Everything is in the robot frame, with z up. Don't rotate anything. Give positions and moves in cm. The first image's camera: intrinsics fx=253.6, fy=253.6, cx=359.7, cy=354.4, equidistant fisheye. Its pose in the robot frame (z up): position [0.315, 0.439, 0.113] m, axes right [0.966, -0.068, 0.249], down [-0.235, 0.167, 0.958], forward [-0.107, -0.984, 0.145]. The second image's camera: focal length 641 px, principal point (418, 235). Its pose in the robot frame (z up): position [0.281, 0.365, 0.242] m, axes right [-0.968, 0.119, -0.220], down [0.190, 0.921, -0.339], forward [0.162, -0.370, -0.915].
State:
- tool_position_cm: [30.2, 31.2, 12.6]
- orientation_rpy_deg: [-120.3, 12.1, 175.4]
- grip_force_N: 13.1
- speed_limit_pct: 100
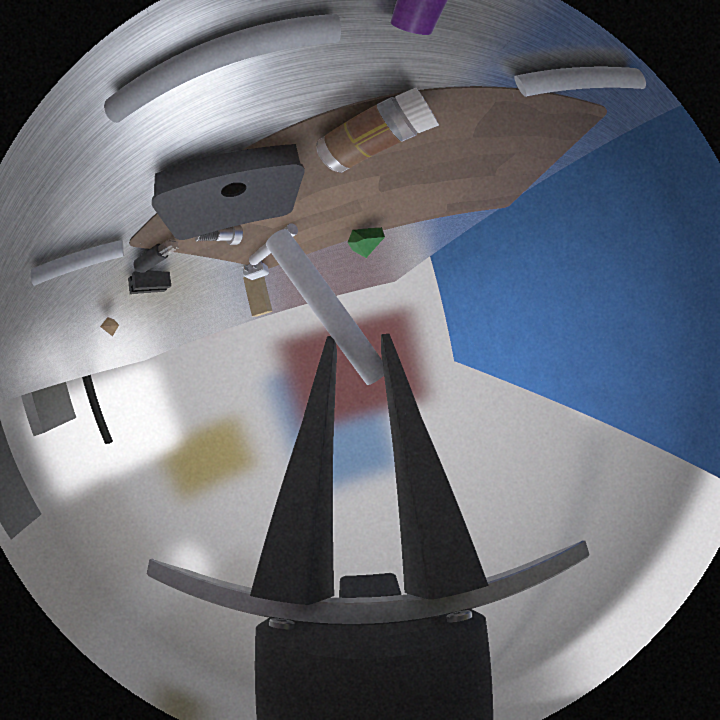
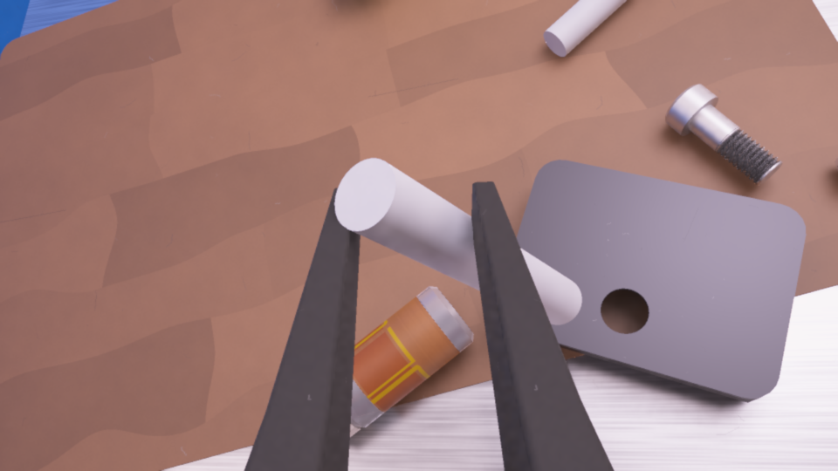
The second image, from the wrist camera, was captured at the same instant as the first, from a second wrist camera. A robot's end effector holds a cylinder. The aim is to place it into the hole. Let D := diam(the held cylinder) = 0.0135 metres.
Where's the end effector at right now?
[30.2, 31.2, 12.6]
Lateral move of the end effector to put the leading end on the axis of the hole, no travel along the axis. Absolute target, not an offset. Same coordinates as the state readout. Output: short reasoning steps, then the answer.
Now at [30.2, 31.2, 12.6]
Move by [-2.2, -0.4, 0.0]
x: 30.2 - 2.2 = 28.0
y: 31.2 - 0.4 = 30.8
z: 12.6 + 0.0 = 12.6
=> [28.0, 30.8, 12.6]
